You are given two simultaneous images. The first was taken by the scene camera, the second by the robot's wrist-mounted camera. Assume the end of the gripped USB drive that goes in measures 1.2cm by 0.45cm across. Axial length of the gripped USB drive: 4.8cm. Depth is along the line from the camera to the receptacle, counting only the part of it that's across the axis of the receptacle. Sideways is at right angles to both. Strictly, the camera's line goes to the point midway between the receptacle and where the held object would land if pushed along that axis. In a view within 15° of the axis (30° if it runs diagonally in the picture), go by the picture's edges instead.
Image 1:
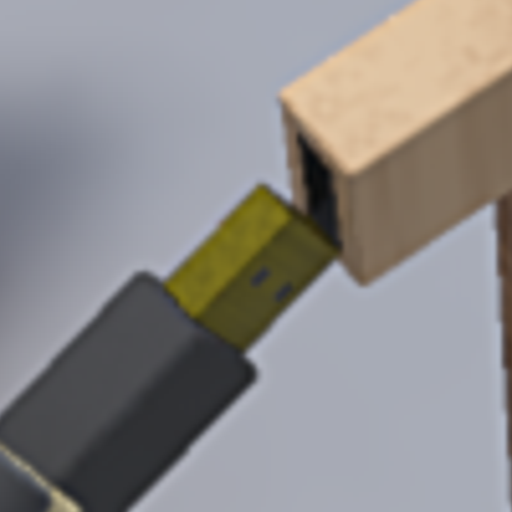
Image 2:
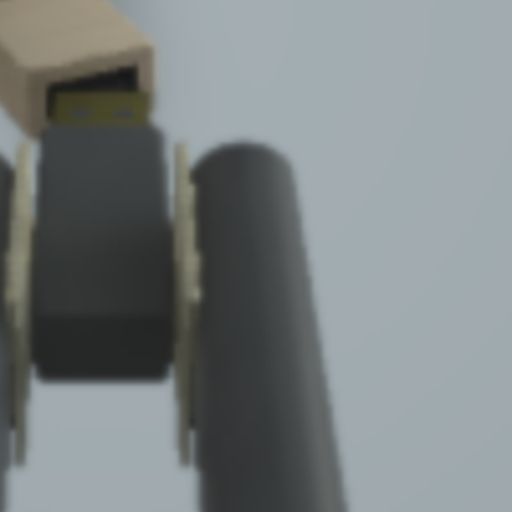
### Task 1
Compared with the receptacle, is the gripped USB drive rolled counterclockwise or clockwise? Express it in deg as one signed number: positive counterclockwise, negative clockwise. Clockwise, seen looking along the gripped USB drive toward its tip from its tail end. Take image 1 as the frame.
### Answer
-2

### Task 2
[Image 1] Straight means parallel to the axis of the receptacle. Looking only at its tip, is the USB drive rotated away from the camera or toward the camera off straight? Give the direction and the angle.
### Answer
Toward the camera, 20°

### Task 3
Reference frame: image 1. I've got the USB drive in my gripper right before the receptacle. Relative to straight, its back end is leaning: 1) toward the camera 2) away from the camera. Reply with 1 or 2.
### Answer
2

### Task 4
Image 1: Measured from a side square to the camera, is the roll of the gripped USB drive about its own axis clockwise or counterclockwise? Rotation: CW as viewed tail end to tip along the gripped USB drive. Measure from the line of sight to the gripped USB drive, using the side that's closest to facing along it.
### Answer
counterclockwise

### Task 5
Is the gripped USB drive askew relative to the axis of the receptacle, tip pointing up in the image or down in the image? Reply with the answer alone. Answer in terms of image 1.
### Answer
up

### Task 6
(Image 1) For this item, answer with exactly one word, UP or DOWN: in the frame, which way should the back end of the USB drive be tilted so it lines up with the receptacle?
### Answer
UP
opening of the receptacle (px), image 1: (320, 193)
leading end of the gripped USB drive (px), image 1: (302, 216)
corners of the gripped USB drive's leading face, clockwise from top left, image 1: (259, 178), (311, 216), (344, 253), (294, 216)
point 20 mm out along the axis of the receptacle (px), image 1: (126, 323)
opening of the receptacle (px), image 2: (93, 92)
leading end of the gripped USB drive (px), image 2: (102, 107)
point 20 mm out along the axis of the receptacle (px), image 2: (161, 162)
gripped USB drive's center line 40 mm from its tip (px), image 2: (102, 297)
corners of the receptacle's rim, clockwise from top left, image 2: (44, 84), (138, 63), (140, 100), (46, 122)
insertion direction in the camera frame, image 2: [-0.40, -0.35, 0.85]
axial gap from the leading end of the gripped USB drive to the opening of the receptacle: 0.3 cm
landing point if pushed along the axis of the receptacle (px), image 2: (94, 99)
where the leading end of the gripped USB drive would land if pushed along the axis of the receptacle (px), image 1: (326, 200)
